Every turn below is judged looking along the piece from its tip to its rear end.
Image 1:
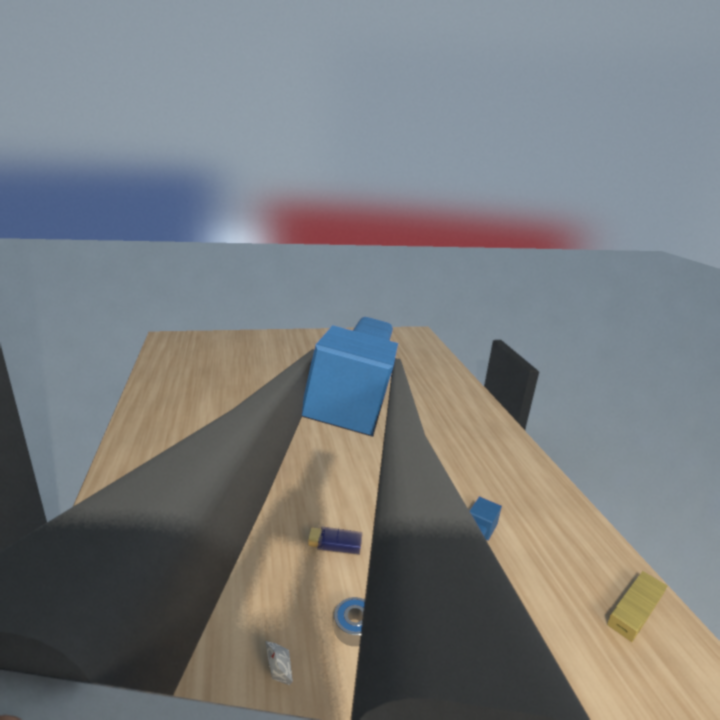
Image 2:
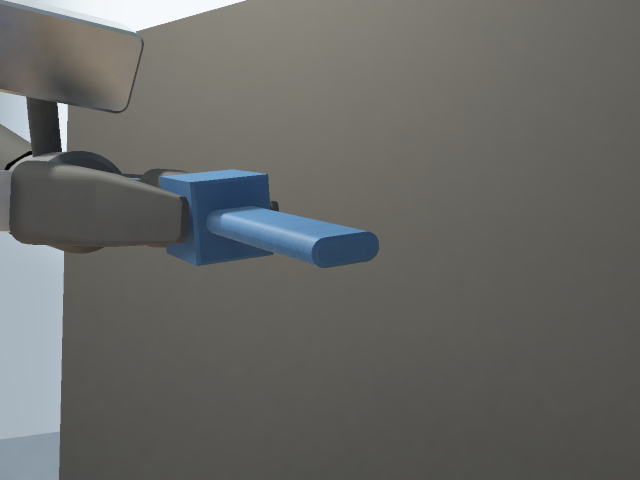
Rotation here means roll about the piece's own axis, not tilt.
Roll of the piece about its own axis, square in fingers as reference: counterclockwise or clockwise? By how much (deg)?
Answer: 9° counterclockwise
